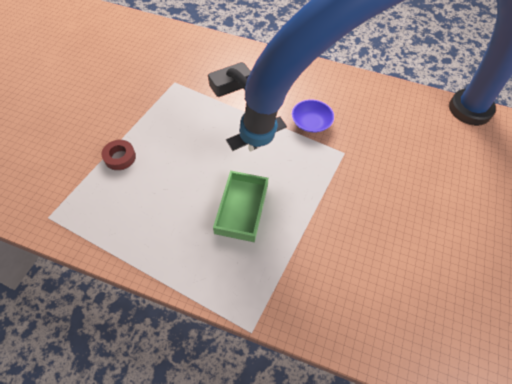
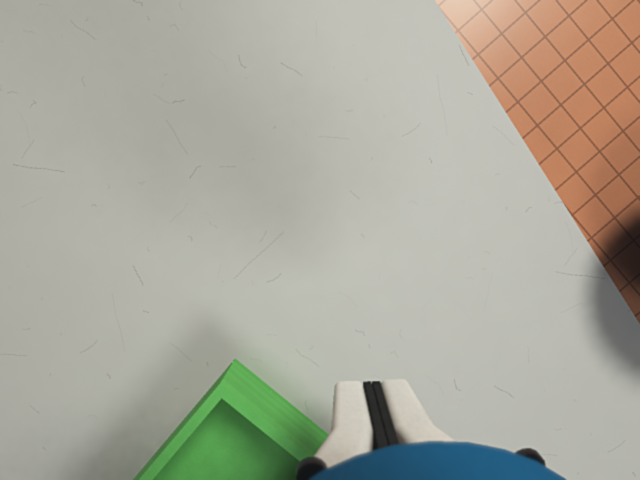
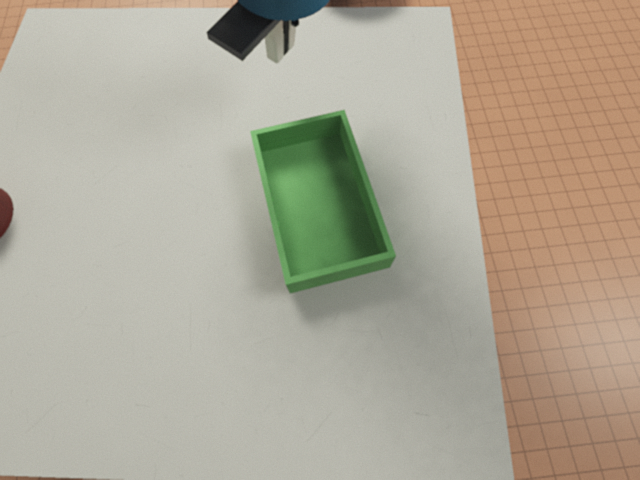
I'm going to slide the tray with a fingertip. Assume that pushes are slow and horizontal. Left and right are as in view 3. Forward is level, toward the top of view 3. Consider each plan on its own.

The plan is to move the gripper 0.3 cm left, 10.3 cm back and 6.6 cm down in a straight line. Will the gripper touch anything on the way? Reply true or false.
true

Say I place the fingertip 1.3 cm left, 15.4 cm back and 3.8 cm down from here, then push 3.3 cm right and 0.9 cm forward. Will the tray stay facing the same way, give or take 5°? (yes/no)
no

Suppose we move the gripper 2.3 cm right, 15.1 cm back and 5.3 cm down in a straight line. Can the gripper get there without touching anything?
No
